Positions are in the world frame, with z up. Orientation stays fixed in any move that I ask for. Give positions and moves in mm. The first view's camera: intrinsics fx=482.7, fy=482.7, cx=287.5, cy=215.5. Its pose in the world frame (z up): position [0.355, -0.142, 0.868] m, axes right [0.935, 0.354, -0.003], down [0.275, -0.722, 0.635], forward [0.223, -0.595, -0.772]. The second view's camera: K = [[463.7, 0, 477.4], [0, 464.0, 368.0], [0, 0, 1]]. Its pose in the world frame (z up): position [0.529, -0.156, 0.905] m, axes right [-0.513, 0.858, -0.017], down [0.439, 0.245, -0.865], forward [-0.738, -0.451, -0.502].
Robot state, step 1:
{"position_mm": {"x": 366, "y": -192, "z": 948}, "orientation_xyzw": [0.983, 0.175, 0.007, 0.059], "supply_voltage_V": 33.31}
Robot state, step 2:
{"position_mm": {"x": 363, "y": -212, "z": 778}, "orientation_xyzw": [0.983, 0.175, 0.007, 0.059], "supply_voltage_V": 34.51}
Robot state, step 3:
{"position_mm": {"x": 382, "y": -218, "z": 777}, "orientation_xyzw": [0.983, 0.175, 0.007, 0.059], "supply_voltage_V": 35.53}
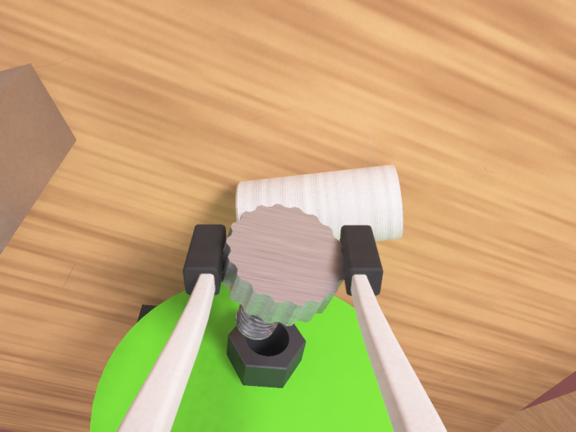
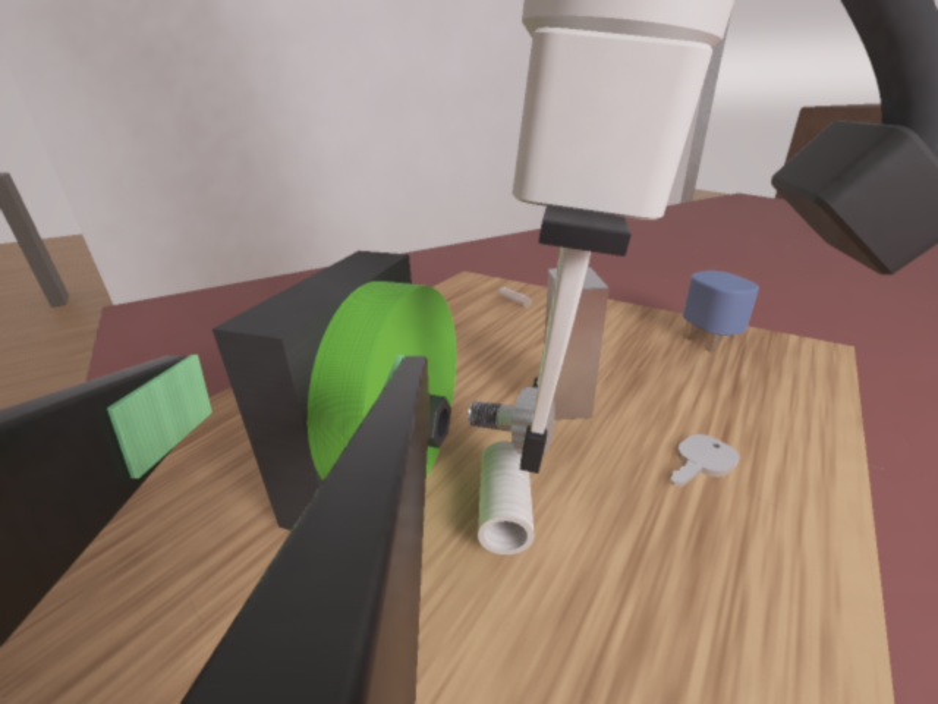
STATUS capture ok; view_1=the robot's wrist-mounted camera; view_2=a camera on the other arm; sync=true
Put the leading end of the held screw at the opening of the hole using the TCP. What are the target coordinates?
{"x": 390, "y": -230, "z": 772}

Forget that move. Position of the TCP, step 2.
{"x": 363, "y": -212, "z": 778}
